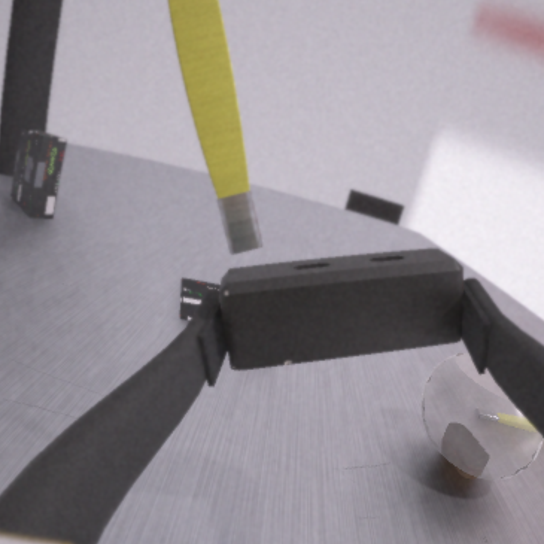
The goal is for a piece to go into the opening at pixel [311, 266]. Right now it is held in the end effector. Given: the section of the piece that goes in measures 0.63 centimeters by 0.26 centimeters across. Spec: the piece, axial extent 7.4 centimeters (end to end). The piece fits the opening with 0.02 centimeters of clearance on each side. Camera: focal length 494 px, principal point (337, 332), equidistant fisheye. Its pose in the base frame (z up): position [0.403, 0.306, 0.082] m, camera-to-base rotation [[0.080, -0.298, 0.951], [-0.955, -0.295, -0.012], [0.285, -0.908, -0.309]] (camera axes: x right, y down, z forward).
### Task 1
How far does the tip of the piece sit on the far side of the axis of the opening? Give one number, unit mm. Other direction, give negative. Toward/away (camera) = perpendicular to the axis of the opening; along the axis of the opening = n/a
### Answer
-0.2
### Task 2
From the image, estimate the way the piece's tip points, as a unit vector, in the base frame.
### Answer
[0.07, -0.46, -0.88]
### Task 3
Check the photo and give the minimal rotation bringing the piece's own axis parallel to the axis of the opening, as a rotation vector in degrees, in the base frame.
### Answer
[8, -1, 1]
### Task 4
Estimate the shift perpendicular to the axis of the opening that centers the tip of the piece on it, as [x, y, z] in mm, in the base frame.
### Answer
[2.6, -10.3, 3.9]
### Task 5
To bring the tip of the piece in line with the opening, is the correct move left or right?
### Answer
right
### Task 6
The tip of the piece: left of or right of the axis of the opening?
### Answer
left
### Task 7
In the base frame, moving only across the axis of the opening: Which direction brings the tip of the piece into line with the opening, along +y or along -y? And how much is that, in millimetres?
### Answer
-y, 10.3 mm
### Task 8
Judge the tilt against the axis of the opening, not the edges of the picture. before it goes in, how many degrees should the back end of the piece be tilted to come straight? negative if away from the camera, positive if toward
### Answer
+3°
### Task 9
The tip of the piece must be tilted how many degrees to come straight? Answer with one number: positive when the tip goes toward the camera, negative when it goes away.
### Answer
-3°
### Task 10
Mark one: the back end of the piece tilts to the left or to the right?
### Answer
left
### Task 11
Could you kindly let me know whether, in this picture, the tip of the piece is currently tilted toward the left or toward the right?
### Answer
The tip is tilted toward the right.
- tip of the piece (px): (247, 250)
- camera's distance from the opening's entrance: 9.0 cm
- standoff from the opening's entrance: 4.2 mm
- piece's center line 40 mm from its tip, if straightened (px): (227, 26)
